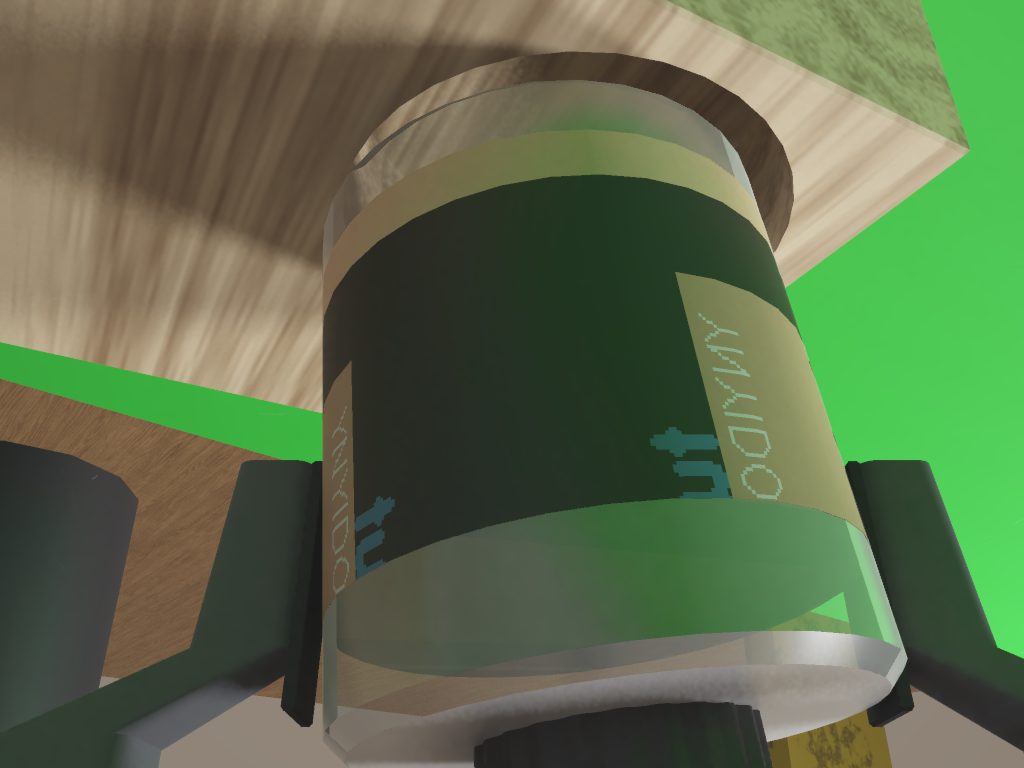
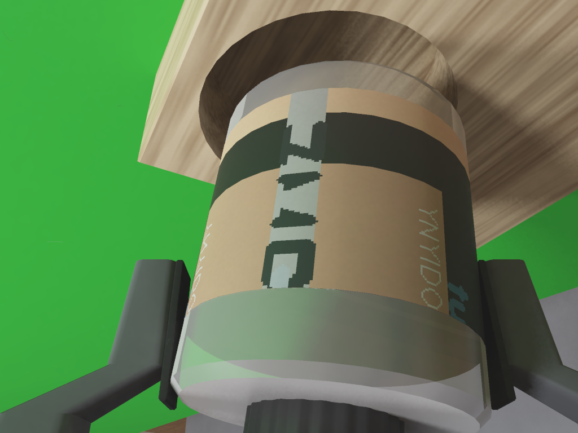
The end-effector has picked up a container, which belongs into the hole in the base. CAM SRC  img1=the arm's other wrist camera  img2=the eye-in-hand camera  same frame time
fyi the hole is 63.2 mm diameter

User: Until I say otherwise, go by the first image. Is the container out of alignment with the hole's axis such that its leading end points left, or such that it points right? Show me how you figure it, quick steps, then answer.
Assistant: Leading end at [536, 239]
50 mm back along its center line: [593, 594]
If it were straight, that would be at [542, 600]
The difference has a component of 50.6 px right
At about 9.16 px/mm, that's 50.6 / 9.16 = 5.5 mm
Its back end leans asin(5.5 / 50) = 6° that way, so its leading end points left
Answer: Left
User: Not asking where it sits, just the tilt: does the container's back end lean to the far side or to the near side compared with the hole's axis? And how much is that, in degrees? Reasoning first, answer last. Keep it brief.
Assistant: If it were straight, the container would be seen about 51° from end-on
It's seen about 50° from end-on
Its back end leans 51 - 50 = 1° to the near side, so its leading end points to the far side
Answer: Near side, 1°
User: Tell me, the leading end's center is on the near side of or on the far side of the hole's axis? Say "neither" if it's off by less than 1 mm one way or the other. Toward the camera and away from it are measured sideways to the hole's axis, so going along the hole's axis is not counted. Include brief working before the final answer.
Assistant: The first image: leading end at [536, 239], hole at [565, 231]
The second image: leading end at [343, 146], hole at [326, 123]
Let g be the gap along the axis, d the offset away from the first image's camera, and s the offset to the right in the first image
s ≈ -4.1 mm
In the first image it looks 1.0 mm out along the axis: 0.78 g + 0.63 d + 0.01 s = 1.0
In the second image it looks 6.0 mm out along the axis: 0.72 g - 0.69 d - 0.03 s = 6.0
Solving: g = 4.5 mm, d = -3.9 mm
Answer: Near side
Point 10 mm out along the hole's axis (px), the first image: [567, 288]
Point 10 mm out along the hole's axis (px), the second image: [328, 153]
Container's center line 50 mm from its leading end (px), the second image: [330, 340]
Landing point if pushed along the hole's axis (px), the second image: [342, 133]
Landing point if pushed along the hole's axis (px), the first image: [536, 214]
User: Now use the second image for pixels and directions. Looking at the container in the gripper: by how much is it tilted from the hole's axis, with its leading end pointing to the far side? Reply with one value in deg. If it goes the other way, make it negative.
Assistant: -1
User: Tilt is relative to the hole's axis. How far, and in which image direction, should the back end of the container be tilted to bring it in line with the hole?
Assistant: 6° to the right
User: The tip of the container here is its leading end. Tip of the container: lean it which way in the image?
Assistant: Left
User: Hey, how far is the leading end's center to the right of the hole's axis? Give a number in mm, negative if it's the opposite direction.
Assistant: +3.8
